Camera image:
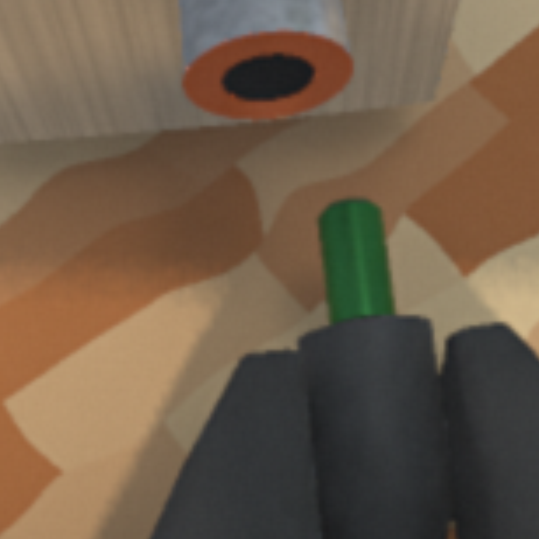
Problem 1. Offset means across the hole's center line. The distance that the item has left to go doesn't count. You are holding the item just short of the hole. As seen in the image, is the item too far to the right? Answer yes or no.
Yes
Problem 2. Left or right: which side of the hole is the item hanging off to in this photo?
right
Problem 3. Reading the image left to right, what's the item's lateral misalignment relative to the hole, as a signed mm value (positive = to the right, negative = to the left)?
+4.6 mm
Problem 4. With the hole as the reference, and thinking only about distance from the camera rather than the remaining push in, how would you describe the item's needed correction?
Closer to the camera
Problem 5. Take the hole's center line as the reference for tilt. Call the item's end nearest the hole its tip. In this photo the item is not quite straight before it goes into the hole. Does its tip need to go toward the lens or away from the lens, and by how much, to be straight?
Away from the lens, 2.2°
